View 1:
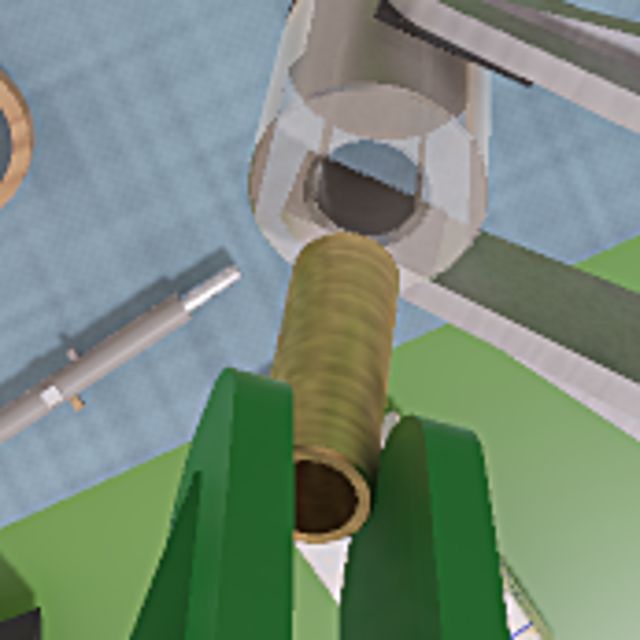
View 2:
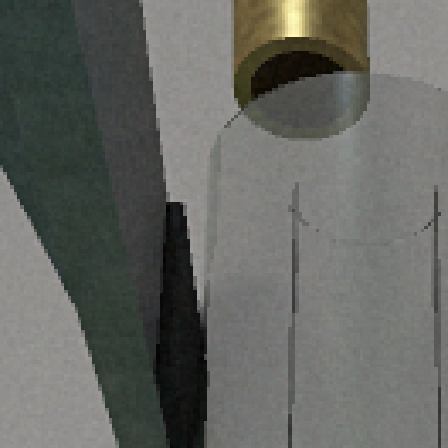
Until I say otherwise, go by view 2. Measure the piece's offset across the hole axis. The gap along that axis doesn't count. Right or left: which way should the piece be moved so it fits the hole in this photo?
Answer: right

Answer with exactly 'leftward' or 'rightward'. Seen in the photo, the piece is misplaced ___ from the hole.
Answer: leftward

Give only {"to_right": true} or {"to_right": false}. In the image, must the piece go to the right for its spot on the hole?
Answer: {"to_right": true}
